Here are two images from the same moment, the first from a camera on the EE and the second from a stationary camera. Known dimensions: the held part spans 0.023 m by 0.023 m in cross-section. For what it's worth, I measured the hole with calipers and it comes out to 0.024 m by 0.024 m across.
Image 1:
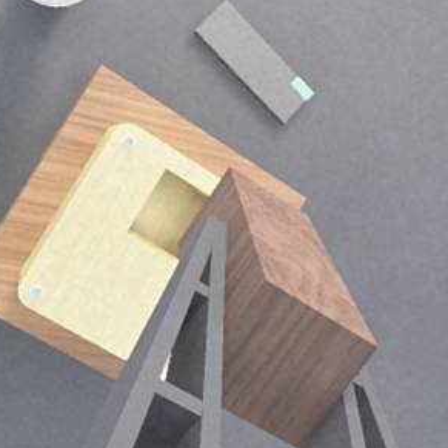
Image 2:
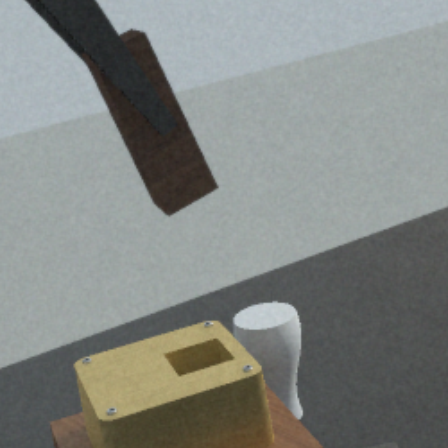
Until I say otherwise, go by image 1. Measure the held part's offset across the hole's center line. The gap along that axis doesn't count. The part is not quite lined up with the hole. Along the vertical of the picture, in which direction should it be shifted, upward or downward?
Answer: Downward
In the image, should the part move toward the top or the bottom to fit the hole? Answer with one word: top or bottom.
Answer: bottom
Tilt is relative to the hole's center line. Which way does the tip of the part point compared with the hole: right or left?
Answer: Right
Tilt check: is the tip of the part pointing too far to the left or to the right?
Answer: right
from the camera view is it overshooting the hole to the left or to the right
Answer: to the right
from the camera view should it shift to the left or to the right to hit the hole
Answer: to the left
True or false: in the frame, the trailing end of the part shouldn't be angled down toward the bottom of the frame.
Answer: True
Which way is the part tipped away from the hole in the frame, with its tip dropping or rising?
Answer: rising
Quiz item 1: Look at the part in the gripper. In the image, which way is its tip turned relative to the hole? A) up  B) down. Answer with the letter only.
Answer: A
